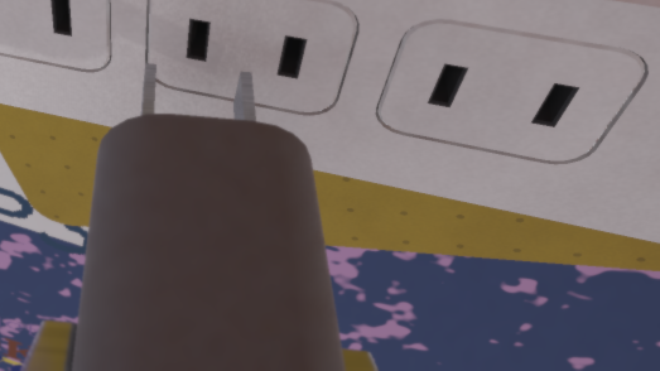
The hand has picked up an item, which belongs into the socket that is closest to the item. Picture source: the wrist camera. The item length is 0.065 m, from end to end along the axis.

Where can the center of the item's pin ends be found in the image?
(195,82)
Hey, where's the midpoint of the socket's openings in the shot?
(244,49)
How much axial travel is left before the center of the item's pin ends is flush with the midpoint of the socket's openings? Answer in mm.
4 mm
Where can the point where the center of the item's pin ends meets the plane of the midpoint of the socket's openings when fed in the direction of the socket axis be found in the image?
(201,60)
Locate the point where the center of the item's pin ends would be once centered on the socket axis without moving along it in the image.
(239,71)
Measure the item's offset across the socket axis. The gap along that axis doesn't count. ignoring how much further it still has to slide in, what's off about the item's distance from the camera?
it's too far
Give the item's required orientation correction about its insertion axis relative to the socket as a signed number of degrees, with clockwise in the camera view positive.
-3°
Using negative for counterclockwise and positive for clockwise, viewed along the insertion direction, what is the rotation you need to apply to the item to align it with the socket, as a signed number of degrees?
-3°
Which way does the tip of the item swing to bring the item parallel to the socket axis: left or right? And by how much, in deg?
right, 11 degrees
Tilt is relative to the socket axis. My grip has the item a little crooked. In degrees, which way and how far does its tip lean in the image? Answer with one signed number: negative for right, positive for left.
11°
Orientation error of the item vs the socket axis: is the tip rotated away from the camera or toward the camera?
away
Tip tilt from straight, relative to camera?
4° away from the camera.
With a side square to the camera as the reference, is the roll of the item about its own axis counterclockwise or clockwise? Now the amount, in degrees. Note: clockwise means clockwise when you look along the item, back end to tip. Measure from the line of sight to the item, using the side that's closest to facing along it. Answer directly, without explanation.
clockwise, 7 degrees
